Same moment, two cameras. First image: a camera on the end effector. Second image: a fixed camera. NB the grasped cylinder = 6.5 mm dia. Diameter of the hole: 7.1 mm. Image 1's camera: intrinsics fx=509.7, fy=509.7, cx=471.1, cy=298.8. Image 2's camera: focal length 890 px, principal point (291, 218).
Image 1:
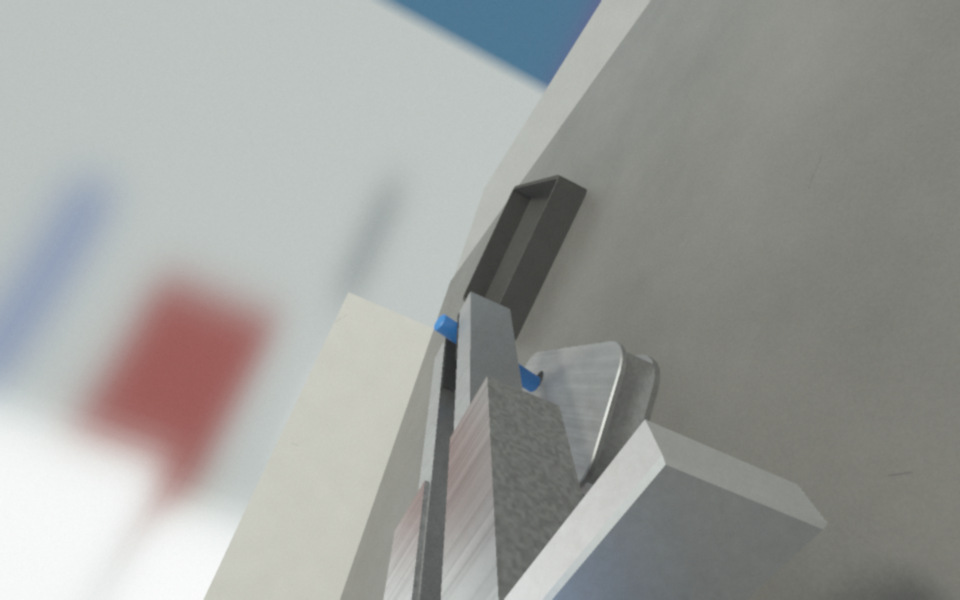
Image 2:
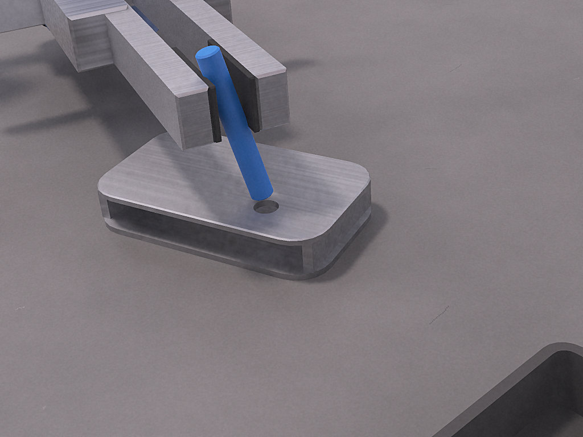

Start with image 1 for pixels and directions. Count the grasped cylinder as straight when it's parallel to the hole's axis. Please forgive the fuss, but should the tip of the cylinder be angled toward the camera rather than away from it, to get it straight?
Yes

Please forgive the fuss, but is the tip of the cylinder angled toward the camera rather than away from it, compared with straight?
No

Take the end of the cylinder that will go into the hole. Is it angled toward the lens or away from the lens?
Away from the lens

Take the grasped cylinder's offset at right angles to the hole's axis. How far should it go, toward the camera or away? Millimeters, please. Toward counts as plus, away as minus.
-2.9 mm

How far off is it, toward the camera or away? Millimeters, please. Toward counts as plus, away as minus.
+2.9 mm

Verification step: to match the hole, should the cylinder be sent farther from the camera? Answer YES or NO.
YES

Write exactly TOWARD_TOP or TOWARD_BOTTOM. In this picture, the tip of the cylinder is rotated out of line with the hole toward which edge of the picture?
TOWARD_BOTTOM

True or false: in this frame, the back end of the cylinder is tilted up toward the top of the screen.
True

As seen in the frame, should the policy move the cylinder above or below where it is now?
Above
